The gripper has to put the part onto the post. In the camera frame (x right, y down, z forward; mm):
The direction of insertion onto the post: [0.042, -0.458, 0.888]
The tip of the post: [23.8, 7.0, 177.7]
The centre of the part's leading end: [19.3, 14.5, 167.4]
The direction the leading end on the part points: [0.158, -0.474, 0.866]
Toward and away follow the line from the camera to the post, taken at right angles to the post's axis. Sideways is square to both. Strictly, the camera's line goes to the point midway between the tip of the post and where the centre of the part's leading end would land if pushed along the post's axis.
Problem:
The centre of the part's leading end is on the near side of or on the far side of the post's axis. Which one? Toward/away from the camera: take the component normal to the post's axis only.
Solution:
Far side

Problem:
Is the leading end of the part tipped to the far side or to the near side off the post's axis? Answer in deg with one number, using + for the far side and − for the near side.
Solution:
-0.3

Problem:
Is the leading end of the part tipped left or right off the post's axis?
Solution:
Right

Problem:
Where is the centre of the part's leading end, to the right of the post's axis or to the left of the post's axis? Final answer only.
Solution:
Left
